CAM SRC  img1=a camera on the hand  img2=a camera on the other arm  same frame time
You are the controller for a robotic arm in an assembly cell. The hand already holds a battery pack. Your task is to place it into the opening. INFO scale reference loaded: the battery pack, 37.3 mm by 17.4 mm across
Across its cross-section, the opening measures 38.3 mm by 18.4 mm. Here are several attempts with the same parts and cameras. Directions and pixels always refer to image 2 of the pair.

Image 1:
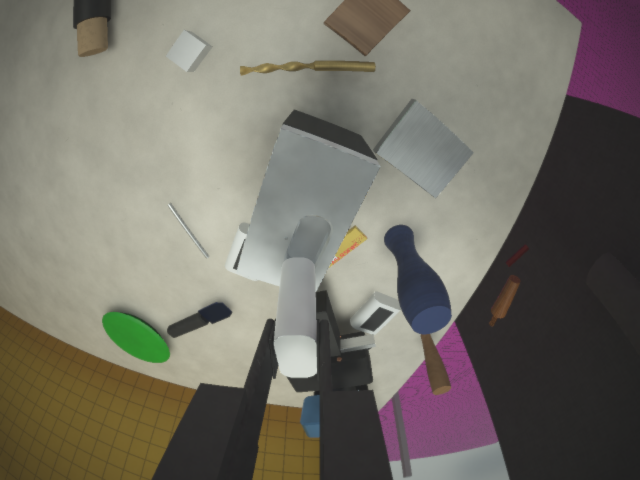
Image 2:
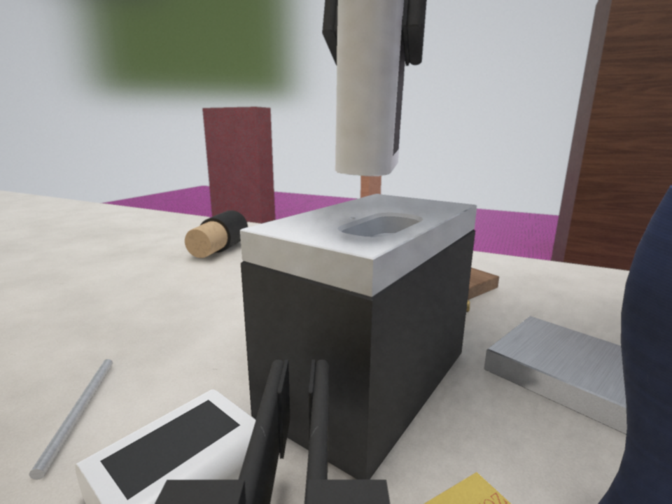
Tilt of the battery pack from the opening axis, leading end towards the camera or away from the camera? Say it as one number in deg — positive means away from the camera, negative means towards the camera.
3

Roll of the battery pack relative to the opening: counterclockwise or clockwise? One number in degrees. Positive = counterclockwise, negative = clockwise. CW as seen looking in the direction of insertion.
22

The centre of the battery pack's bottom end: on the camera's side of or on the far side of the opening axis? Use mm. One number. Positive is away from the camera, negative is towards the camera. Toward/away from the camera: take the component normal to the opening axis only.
-9.8

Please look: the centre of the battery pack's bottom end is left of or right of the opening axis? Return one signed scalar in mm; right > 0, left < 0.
-5.5

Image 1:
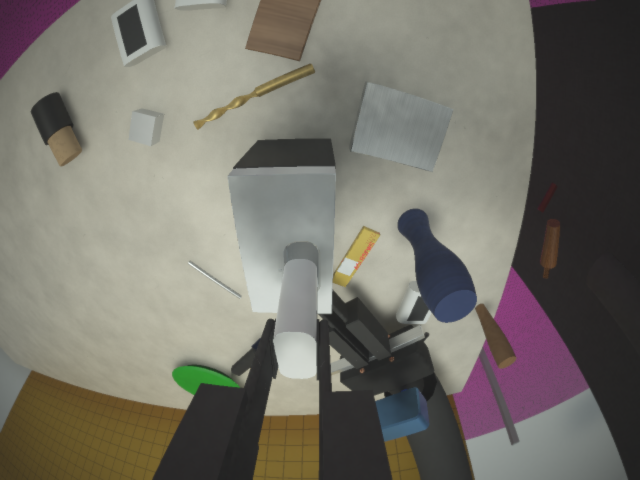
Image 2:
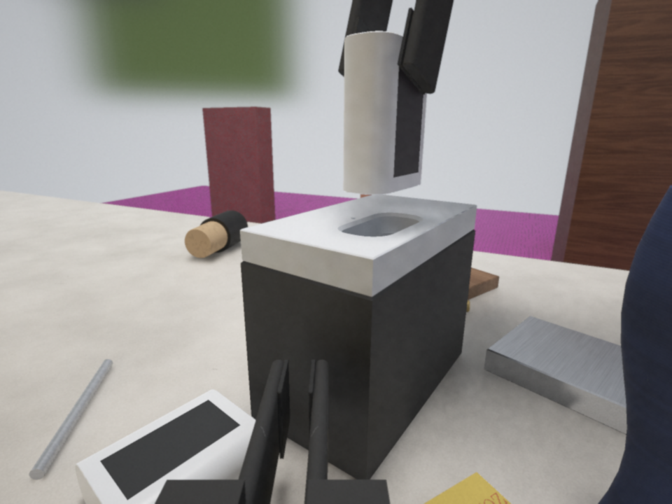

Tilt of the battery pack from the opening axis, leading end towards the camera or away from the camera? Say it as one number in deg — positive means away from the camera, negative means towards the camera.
0

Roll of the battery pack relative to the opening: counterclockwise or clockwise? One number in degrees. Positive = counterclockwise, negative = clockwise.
0

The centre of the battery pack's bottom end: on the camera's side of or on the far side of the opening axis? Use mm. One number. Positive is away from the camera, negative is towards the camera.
0.0

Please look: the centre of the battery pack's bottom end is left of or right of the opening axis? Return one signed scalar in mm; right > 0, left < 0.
0.0

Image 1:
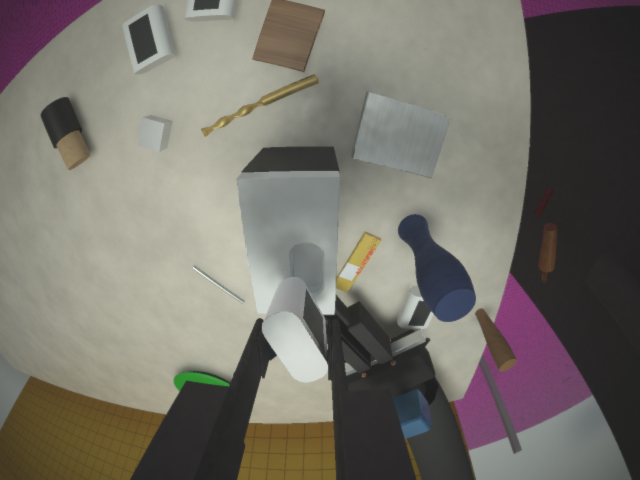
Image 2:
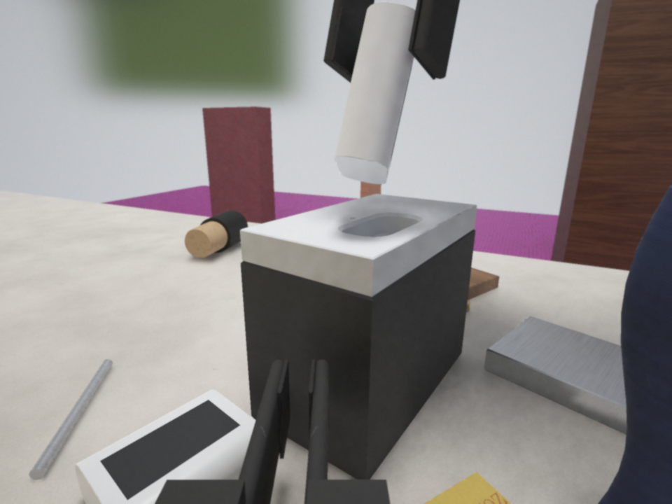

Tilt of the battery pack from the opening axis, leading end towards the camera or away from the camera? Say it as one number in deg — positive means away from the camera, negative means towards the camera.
-18

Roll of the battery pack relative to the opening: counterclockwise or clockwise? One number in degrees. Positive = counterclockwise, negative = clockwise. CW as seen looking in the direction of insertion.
27

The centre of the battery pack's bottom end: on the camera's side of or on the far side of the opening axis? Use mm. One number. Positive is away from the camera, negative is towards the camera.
-7.8

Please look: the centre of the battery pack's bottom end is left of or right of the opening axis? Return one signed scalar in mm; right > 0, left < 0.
-7.9

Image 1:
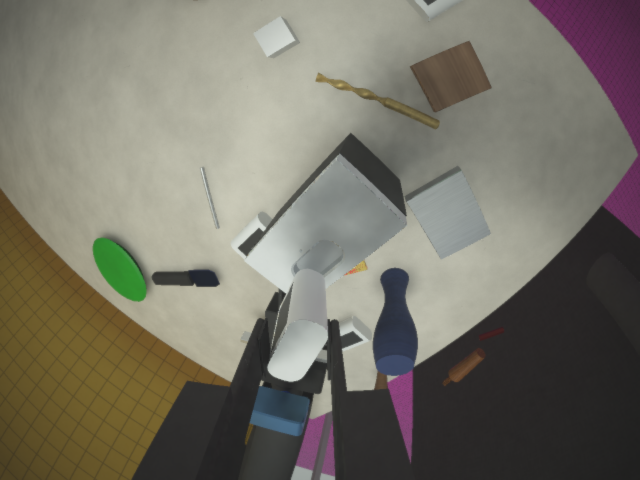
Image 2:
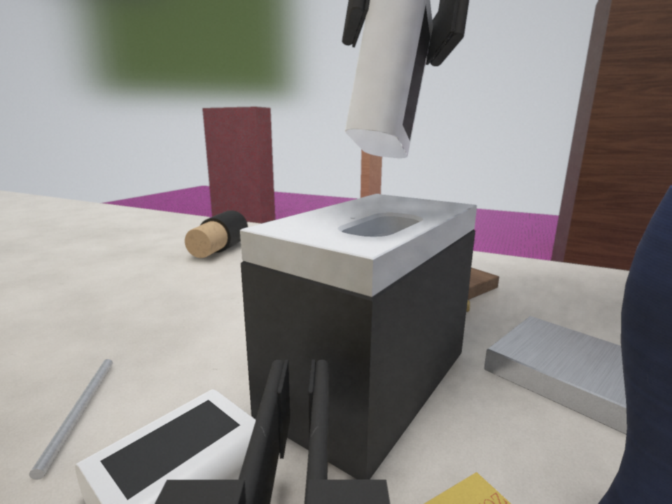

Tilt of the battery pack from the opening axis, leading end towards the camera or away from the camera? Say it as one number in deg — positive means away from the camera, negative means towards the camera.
-15

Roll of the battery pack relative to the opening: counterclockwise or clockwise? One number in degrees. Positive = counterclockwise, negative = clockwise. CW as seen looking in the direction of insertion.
16

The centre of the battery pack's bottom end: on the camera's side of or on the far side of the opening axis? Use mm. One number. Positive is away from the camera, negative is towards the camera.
-4.2

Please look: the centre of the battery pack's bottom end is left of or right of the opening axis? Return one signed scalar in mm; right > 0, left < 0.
-2.4

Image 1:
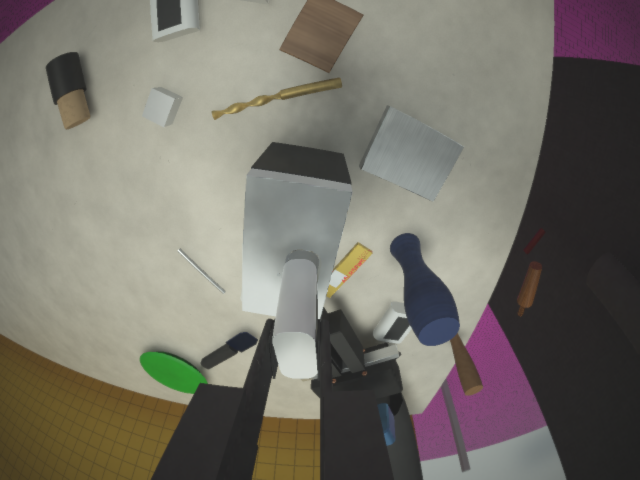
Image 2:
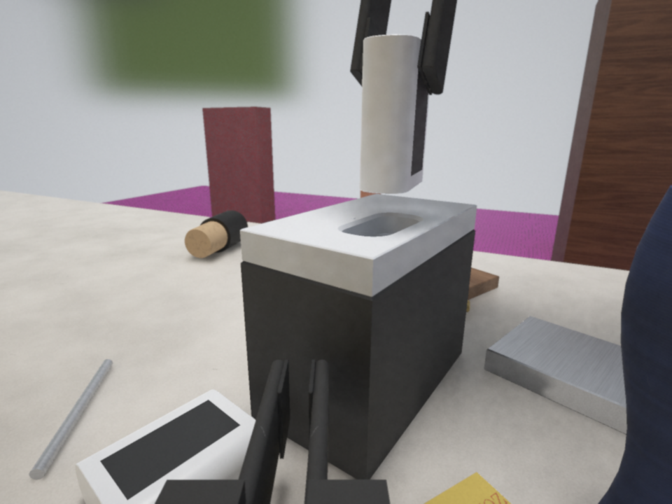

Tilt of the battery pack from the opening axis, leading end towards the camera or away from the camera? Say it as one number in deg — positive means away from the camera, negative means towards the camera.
1

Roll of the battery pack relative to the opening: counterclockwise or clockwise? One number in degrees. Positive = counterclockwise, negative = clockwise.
12

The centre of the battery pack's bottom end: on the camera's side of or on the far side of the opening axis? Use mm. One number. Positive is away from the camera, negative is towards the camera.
4.9

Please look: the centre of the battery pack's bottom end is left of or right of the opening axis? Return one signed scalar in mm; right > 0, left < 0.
3.2

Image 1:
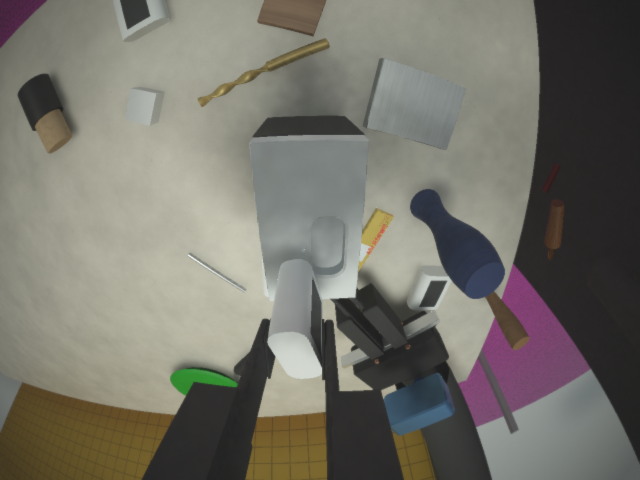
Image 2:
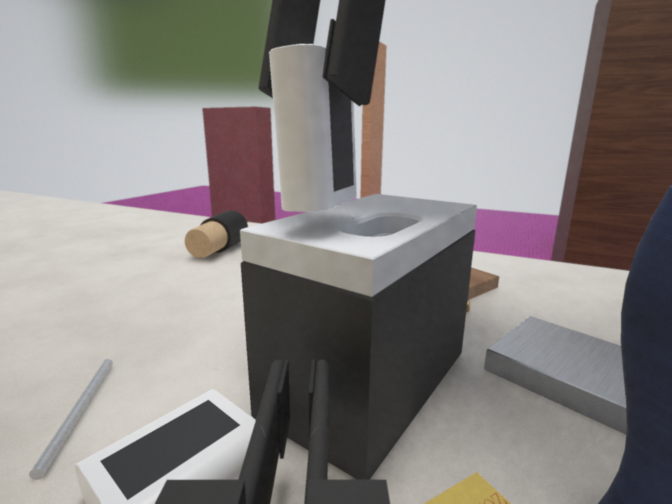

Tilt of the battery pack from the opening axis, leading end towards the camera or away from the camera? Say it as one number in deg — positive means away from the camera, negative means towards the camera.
-2

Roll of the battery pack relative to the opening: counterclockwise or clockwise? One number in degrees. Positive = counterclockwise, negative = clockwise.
14

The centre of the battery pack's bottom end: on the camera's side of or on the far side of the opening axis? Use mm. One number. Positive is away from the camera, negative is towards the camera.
-6.8

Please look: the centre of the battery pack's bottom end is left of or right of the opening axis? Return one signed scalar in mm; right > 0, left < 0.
-22.1
